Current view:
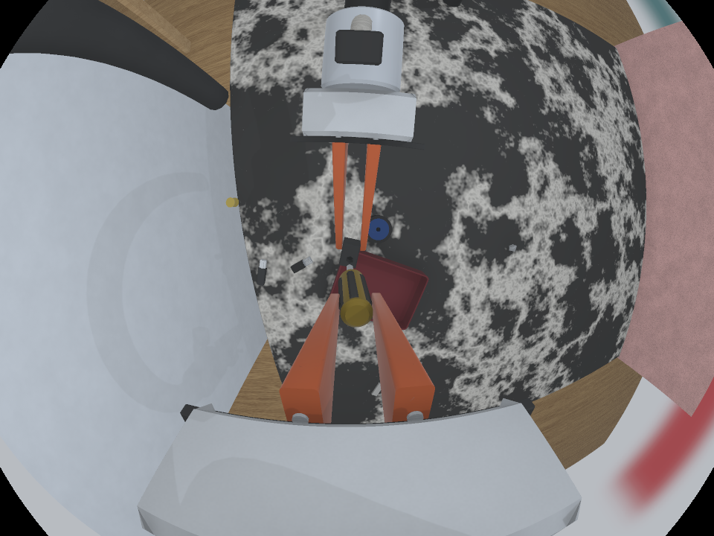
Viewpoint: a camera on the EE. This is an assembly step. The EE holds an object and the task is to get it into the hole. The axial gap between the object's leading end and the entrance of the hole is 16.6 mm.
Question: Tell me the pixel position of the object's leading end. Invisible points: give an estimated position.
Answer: (349, 267)
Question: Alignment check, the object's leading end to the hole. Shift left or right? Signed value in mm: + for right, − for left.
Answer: -1
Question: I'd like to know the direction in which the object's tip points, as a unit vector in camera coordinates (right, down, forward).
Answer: [-0.08, -0.33, 0.94]
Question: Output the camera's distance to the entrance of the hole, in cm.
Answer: 26.3 cm
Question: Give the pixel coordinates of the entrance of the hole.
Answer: (349, 259)
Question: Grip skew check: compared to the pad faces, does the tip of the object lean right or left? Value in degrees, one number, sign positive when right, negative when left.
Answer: -4
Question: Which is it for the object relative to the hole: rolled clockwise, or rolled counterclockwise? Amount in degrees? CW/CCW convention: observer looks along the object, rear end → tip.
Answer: Unclear from this view: probably between 2° clockwise and 35° counterclockwise. I'd look again from closer, or from another side.
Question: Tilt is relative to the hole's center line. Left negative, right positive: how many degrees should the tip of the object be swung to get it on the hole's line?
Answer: 5°
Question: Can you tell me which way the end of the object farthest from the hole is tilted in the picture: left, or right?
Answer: Right
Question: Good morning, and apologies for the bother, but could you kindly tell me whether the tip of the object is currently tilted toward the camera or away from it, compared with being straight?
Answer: Away
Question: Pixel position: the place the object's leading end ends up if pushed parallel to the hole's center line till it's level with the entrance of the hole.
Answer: (350, 261)
